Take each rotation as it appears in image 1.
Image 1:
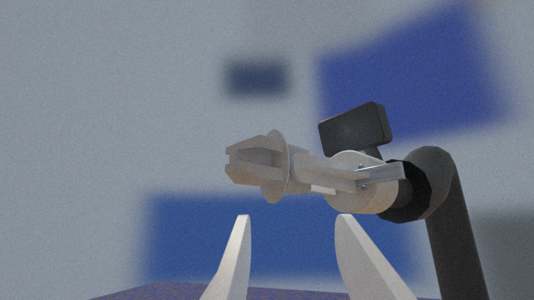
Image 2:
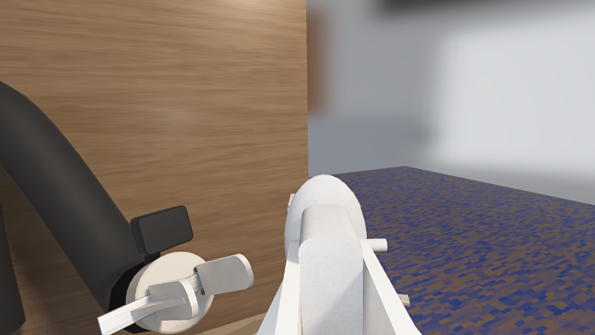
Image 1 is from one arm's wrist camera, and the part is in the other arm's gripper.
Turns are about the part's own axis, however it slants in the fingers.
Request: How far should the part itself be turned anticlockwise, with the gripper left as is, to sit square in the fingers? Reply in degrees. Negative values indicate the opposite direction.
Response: 2
